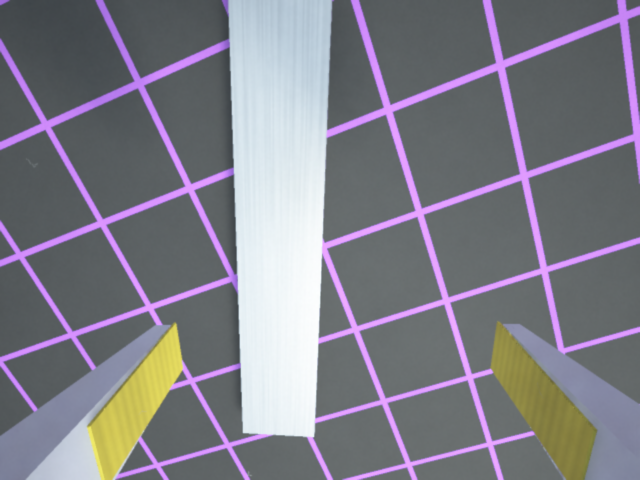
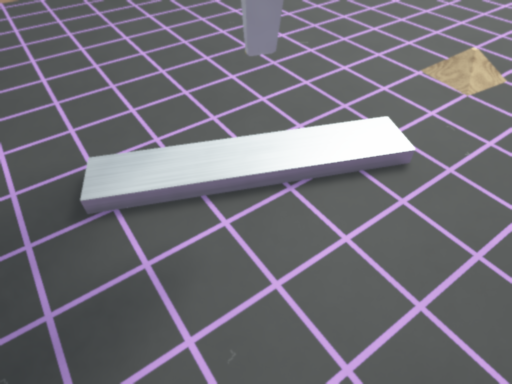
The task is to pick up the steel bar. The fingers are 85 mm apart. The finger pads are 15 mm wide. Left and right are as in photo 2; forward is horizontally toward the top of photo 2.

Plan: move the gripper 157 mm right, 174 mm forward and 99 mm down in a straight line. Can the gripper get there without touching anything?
No.
